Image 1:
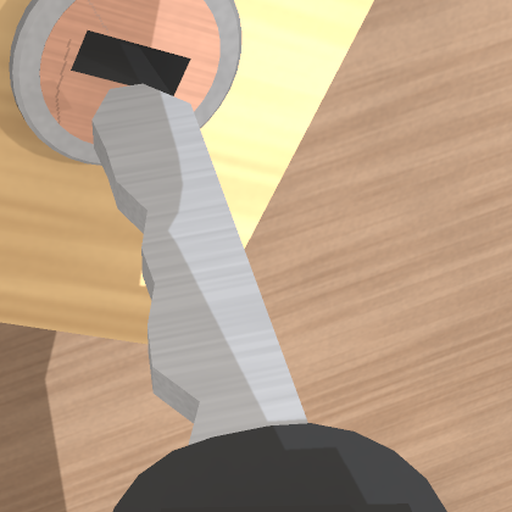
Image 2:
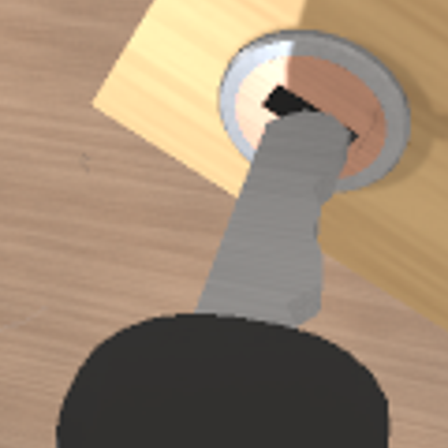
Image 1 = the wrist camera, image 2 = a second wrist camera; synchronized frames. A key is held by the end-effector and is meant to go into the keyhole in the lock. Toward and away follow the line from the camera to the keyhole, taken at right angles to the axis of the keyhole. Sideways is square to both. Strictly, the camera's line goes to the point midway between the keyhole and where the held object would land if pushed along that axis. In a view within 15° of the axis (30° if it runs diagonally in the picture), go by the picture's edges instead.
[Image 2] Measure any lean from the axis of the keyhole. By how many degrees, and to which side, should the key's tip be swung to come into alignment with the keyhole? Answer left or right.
3.0 degrees, right

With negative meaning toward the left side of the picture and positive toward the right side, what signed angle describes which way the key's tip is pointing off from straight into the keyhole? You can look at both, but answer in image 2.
-3.0°

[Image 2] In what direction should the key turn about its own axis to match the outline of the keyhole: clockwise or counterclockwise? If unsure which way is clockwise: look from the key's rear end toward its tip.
Clockwise

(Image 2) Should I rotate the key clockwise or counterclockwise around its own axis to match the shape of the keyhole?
Clockwise

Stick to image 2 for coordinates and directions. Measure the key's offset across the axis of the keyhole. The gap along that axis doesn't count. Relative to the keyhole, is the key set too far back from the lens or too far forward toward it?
Too far forward toward the lens, 1.8 mm.

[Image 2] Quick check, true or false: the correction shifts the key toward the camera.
False

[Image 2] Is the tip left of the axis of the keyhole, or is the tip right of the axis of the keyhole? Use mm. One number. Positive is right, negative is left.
0.9

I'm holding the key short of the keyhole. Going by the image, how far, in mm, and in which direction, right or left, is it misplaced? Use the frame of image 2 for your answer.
0.9 mm, right

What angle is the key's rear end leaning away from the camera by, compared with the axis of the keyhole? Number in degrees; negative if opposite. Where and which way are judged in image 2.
-11.8

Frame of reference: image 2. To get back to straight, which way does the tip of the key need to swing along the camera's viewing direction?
Toward the camera
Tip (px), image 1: (126, 100)
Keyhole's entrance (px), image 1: (131, 64)
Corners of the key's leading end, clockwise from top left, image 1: (109, 89), (142, 83), (143, 112), (111, 117)
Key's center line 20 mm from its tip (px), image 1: (190, 298)
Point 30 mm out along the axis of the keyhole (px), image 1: (285, 295)
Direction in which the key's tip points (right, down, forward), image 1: [-0.23, -0.76, 0.61]
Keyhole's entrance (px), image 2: (309, 119)
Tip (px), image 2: (317, 125)
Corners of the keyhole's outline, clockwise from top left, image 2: (278, 82), (359, 134), (340, 156), (260, 105)
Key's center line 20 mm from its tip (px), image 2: (281, 245)
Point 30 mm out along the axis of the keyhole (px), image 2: (207, 352)
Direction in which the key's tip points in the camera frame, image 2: [0.28, -0.50, 0.82]
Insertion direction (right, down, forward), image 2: [0.37, -0.63, 0.68]
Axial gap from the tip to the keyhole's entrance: 2.5 mm
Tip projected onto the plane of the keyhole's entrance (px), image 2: (324, 109)
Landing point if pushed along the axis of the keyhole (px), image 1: (116, 85)

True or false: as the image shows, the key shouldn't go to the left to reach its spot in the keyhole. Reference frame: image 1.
True

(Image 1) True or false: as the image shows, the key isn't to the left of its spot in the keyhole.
False
